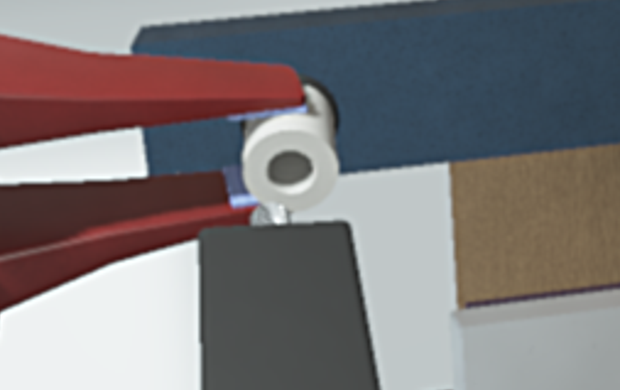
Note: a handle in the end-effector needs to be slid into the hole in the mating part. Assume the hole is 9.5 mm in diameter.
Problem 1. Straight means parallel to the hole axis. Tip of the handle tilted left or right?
Left
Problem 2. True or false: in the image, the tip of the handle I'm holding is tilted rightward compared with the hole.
False
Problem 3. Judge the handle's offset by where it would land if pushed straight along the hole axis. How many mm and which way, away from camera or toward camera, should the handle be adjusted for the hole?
4.1 mm toward the camera.
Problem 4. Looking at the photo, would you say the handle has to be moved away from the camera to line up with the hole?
No
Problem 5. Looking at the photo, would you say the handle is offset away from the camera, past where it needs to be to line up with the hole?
Yes
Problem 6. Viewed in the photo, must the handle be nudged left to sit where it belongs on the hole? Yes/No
No
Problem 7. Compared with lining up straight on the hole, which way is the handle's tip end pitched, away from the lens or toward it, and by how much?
Toward the lens, 2°
